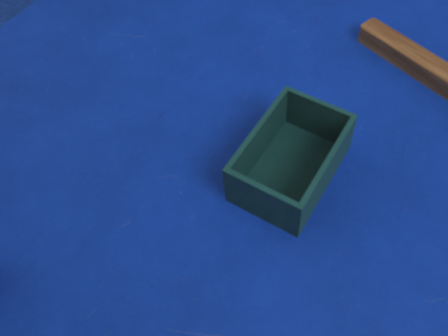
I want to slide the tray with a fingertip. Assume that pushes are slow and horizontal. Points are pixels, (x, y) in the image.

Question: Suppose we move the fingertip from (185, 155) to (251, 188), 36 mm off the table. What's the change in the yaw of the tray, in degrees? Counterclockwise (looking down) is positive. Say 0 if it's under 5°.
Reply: 23
